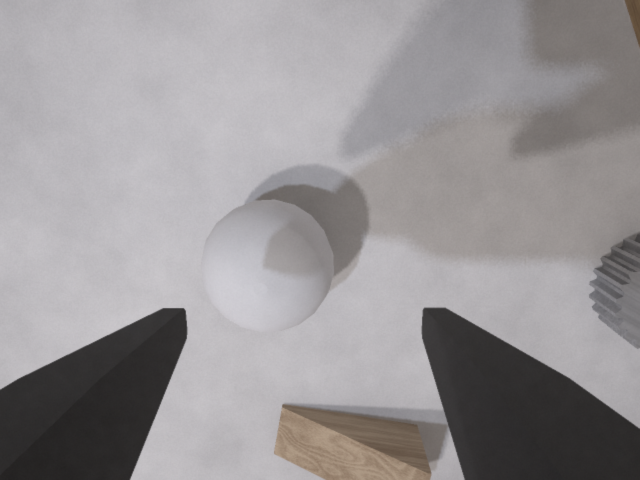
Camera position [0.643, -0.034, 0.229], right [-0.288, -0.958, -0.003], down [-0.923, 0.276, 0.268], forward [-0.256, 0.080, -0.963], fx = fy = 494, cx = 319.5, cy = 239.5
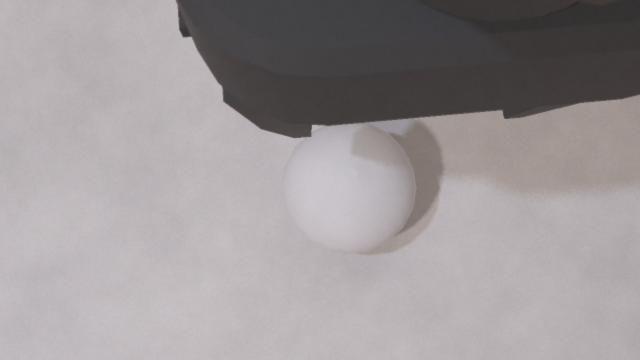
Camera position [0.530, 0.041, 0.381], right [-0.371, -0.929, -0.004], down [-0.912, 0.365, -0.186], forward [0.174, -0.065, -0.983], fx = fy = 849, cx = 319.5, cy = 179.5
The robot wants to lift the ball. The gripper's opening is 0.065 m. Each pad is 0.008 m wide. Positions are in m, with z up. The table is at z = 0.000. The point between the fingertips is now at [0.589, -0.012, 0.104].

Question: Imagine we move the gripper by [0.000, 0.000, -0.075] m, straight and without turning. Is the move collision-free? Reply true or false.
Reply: false
